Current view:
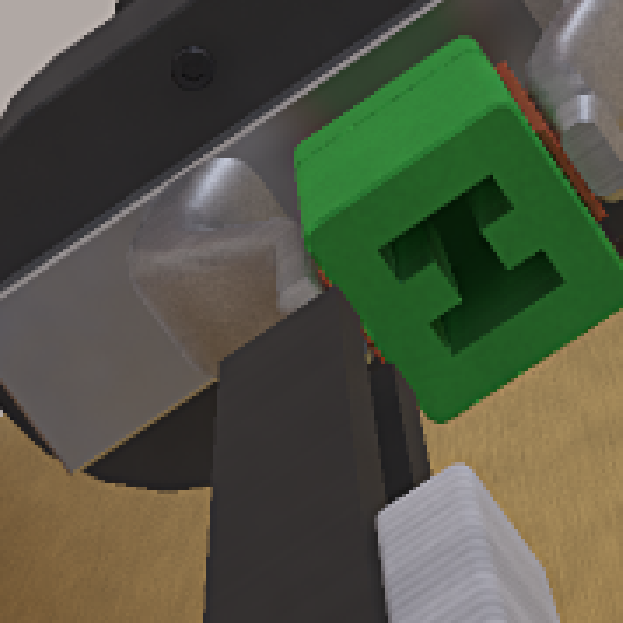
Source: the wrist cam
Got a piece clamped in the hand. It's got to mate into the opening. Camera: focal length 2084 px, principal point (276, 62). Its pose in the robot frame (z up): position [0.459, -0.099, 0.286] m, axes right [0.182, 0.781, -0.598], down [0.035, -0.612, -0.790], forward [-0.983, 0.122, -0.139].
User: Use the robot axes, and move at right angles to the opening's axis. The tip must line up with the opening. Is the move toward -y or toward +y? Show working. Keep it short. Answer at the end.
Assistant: Move to the right ≈ 14.6 mm, along [0.19, 0.90, -0.39]
Move further from the camera ≈ -2.7 mm, along [-0.12, -0.37, -0.92]
y: 14.6 × 0.9 + -2.7 × -0.37 = 14.1 mm
Answer: +y
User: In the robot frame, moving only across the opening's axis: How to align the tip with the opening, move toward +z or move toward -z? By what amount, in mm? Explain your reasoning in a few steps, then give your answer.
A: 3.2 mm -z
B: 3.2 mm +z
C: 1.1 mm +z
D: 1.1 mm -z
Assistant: Move to the right ≈ 14.6 mm, along [0.19, 0.90, -0.39]
Move further from the camera ≈ -2.7 mm, along [-0.12, -0.37, -0.92]
z: 14.6 × -0.39 + -2.7 × -0.92 = -3.2 mm
Answer: A
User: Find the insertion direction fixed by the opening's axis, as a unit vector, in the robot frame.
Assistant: [-0.97, 0.22, 0.03]
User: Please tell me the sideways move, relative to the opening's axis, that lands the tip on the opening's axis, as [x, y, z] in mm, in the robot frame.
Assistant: [3.1, 14.2, -3.2]
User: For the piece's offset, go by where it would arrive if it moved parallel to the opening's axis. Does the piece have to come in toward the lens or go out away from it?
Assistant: in
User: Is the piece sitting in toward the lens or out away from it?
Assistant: out
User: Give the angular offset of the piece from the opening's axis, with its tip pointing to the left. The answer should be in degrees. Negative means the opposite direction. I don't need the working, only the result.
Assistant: -1
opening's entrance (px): (471, 265)
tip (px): (318, 377)
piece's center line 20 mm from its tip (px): (325, 475)
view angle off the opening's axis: 18 degrees
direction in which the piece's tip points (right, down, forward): [-0.01, -0.20, 0.98]
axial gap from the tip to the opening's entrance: 10.7 mm
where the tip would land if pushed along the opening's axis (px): (313, 334)
